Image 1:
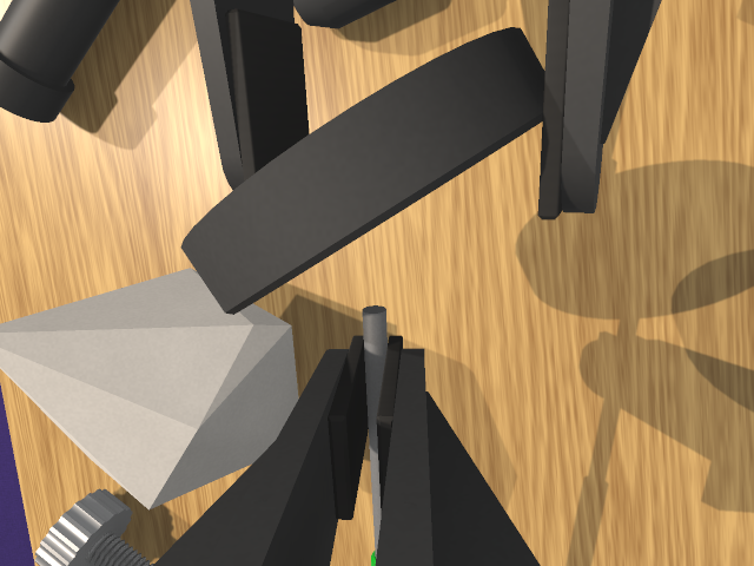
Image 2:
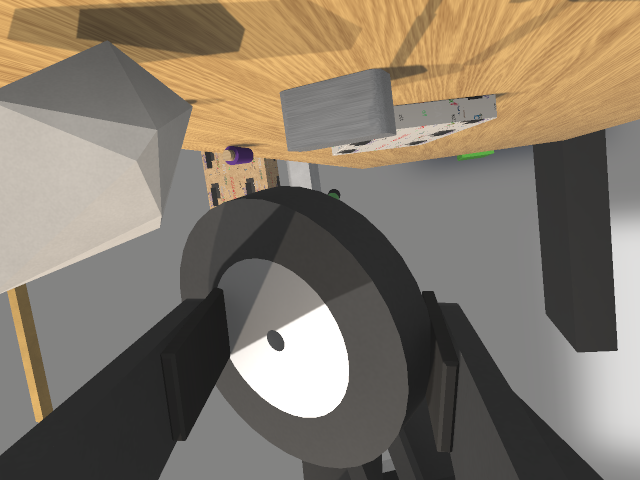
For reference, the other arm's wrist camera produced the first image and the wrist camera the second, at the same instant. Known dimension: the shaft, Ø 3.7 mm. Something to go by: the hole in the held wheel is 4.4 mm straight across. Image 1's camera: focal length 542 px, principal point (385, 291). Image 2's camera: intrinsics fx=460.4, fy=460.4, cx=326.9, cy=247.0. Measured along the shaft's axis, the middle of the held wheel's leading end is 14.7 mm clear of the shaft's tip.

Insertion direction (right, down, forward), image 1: [0.04, 0.95, 0.31]
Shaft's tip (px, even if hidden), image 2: (303, 288)
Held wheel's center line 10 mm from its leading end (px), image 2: (277, 339)
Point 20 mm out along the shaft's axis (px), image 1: (368, 178)
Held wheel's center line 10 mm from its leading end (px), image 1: (354, 155)
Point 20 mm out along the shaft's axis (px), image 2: (290, 329)
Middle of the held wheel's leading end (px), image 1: (391, 215)
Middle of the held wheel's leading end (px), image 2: (310, 316)

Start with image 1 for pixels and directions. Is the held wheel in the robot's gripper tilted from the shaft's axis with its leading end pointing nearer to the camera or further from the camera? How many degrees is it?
Nearer, 10°

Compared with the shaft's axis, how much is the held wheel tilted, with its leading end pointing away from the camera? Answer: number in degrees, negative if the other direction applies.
-10
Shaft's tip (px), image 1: (374, 309)

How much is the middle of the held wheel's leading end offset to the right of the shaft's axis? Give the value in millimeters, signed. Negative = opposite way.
3.1

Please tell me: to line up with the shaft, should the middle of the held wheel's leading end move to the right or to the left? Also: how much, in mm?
Left, 3.1 mm
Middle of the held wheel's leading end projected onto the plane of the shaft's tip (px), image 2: (317, 287)
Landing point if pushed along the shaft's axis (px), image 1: (394, 311)

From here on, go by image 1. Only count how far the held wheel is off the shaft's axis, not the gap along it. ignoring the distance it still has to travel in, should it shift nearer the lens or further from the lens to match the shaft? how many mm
further from the lens, 1.0 mm

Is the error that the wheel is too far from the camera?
No

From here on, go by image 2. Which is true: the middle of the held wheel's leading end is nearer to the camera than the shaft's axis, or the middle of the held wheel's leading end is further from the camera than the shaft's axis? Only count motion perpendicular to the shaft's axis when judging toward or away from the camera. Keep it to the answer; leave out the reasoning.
Nearer
